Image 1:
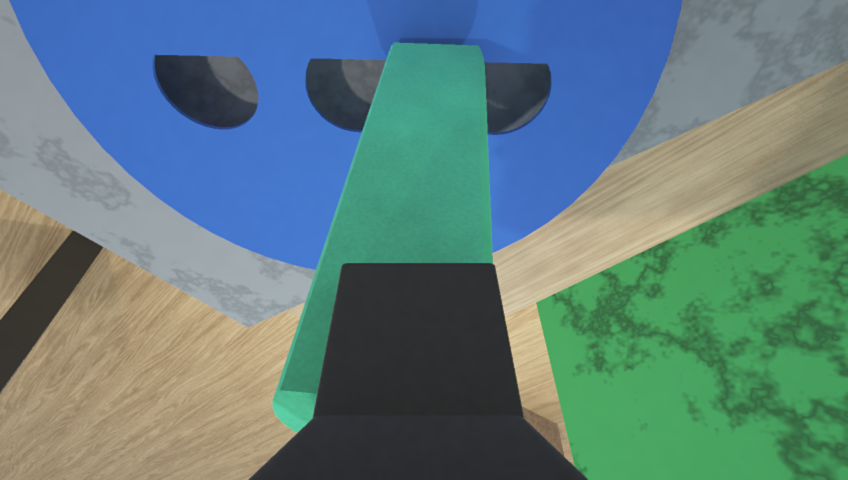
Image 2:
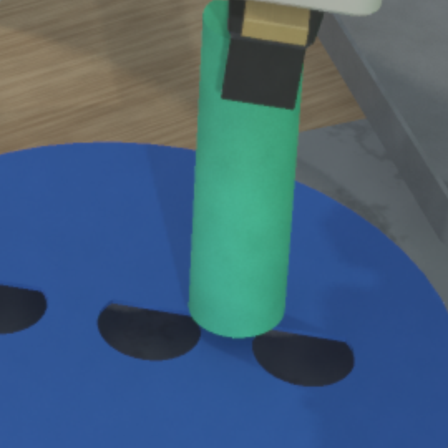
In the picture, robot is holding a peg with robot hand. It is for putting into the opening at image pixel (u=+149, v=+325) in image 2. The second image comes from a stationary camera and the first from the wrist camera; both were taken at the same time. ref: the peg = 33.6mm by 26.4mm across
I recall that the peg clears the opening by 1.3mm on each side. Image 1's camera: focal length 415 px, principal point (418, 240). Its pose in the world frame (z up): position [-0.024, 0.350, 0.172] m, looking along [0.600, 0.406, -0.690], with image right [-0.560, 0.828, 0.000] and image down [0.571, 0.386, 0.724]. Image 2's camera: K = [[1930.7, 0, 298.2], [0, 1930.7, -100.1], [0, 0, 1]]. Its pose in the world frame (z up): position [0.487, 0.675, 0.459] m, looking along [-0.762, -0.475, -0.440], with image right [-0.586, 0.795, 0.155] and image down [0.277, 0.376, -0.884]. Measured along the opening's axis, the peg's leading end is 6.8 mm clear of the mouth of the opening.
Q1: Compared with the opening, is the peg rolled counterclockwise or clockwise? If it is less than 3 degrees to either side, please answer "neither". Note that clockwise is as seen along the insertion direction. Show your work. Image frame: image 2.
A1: Across its tip, its midline runs from (189, 302) to (284, 309)
Matched to the opening, that would run from (189, 301) to (284, 310)
So it's rolled about 1° counterclockwise
Answer: neither
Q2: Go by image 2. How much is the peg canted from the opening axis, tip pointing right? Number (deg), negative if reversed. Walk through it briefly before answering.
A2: Tip at (236, 306)
50 mm back along its center line: (244, 187)
If it were straight, that would be at (257, 188)
The difference has a component of 13.4 px left
At about 2.96 px/mm, that's 13.4 / 2.96 = 4.5 mm
Its back end leans asin(4.5 / 50) = 5° that way, so its tip points right
Answer: 5
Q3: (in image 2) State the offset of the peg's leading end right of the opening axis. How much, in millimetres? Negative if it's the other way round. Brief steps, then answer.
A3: Tip at (236, 306), opening at (149, 325)
Gap along the axis ≈ 6.8 mm
Pushed straight in, it lands at (234, 321)
Its miss has a component of 82.7 px right
Scale that way ≈ 2.87 px/mm
Offset = 82.7 / 2.87 = 28.8 mm
Answer: 28.8
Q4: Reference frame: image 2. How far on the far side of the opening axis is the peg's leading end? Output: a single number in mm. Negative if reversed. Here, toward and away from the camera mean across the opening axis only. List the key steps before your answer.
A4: Image 2: tip at (236, 306), opening at (149, 325)
Image 1: tip at (435, 73), opening at (355, 89)
Let g be the gap along the axis, d the offset away from image 2's camera, and s the offset to the right in image 2
s ≈ 28.8 mm
In image 2 it looks 10.8 mm out along the axis: 0.78 g + 0.63 d - 0.02 s = 10.8
In image 1 it looks -12.4 mm out along the axis: 0.46 g - 0.85 d - 0.26 s = -12.4
Solving: g = 6.9 mm, d = 9.5 mm
Answer: 9.5
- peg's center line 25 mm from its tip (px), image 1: (429, 110)
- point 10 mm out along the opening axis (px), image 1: (352, 102)
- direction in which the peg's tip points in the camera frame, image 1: [0.09, -0.73, 0.68]
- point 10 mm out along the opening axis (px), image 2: (153, 302)
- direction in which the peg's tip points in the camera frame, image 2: [-0.06, 0.89, 0.45]
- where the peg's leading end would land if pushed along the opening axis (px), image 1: (434, 64)
